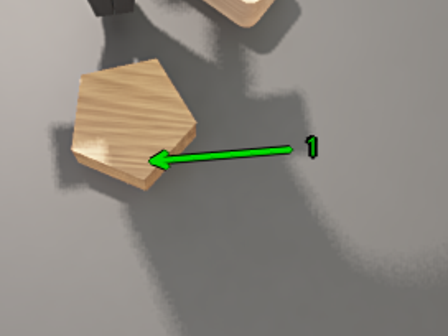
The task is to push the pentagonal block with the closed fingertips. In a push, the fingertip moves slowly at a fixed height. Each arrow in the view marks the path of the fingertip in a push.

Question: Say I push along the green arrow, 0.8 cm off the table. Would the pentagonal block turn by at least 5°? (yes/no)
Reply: yes
